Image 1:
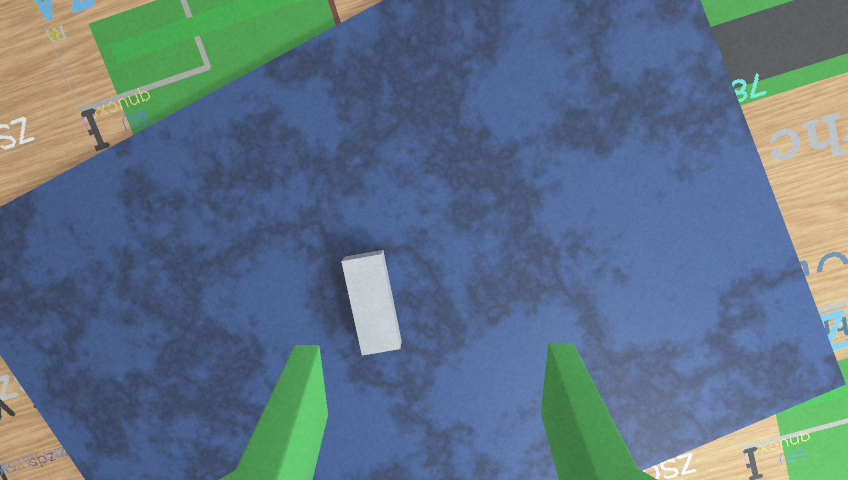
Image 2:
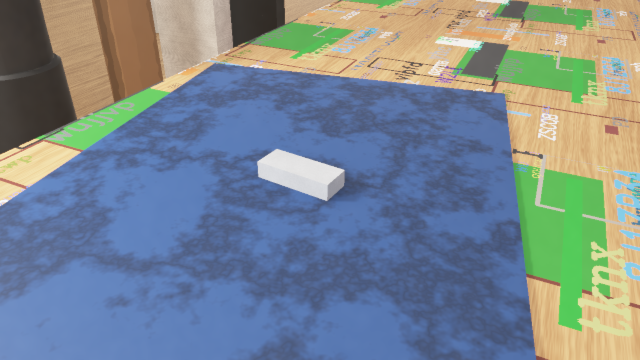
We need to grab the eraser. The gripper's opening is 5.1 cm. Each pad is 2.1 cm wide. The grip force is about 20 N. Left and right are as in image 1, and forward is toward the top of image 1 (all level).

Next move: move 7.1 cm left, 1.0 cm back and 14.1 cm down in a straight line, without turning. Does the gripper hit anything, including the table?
No
